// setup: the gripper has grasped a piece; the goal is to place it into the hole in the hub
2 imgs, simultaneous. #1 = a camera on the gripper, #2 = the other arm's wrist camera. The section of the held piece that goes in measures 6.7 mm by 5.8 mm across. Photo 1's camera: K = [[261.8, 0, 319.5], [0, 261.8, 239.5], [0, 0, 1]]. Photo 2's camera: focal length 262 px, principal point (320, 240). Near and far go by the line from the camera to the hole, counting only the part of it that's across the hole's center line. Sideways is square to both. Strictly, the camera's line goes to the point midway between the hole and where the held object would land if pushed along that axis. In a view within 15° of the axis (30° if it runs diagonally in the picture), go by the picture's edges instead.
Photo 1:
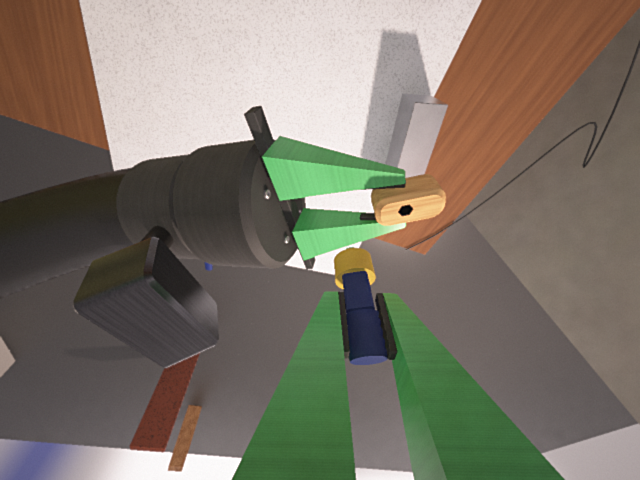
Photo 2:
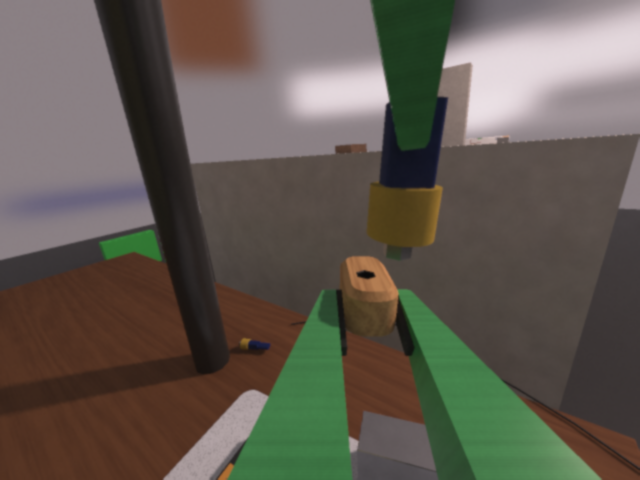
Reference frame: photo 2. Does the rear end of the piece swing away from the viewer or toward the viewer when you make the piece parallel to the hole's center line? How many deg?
0°
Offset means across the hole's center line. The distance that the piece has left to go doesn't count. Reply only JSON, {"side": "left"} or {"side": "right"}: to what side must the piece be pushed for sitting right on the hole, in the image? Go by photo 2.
{"side": "left"}
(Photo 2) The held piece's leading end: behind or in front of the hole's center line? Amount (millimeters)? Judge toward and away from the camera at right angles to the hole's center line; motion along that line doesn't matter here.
in front, 29 mm
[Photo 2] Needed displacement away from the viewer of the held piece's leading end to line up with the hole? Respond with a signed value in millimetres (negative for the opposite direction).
+29
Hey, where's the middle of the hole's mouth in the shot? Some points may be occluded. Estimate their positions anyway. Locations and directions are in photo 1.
(405, 210)
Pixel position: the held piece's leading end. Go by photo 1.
(350, 251)
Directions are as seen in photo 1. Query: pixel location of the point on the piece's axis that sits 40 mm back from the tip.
(364, 333)
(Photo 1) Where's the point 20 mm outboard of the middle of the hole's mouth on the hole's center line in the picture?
(417, 237)
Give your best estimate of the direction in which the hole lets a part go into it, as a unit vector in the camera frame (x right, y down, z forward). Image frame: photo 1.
[-0.02, -0.67, 0.74]
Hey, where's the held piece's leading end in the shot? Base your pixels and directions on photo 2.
(396, 255)
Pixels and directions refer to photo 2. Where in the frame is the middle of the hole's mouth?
(365, 274)
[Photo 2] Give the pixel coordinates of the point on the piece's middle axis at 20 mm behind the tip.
(406, 168)
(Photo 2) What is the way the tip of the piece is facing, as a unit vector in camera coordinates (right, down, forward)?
[-0.01, 0.95, 0.32]
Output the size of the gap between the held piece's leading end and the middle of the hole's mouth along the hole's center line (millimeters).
20 mm
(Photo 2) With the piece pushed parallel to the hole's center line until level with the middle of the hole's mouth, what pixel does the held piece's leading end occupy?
(389, 326)
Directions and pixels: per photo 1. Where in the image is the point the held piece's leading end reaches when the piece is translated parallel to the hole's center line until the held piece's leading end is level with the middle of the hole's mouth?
(346, 223)
